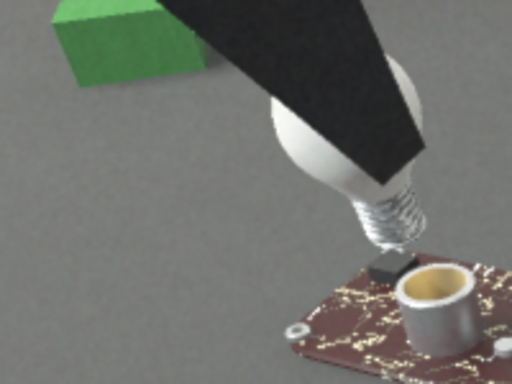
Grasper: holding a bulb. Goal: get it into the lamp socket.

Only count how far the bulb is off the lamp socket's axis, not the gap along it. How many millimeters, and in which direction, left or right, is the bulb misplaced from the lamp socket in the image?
5.2 mm, left
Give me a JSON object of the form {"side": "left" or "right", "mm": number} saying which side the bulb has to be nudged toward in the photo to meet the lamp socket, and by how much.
{"side": "right", "mm": 5.2}
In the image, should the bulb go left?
No
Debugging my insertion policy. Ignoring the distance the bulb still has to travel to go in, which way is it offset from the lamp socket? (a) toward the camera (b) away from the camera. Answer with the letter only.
a
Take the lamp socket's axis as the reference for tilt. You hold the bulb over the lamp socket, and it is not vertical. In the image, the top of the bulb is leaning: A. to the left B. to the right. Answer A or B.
A
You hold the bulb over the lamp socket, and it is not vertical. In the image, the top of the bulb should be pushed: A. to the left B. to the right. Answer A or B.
B
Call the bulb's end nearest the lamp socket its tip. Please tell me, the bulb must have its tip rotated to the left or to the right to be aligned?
To the left.
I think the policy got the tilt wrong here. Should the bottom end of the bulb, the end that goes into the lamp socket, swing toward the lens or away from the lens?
toward
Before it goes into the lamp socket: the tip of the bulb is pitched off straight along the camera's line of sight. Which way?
Away from the lens
